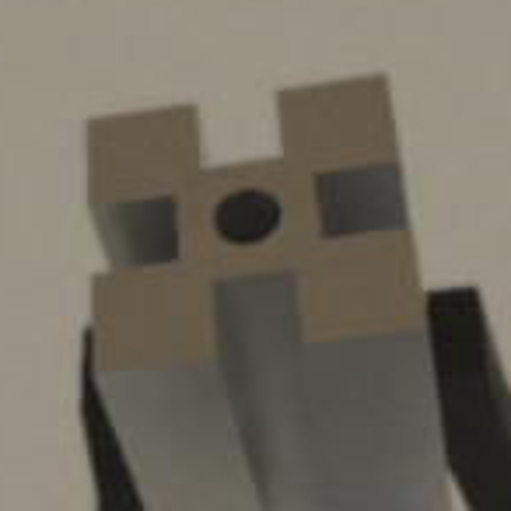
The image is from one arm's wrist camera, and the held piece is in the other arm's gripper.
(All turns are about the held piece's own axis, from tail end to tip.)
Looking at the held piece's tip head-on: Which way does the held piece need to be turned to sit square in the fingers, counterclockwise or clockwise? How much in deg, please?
clockwise, 3.2°
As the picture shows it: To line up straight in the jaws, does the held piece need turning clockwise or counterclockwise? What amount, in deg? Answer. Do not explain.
clockwise, 3.2°
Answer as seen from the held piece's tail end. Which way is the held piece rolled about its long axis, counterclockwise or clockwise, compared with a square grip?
clockwise
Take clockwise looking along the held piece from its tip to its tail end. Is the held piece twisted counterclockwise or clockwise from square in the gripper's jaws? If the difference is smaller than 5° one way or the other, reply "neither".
neither
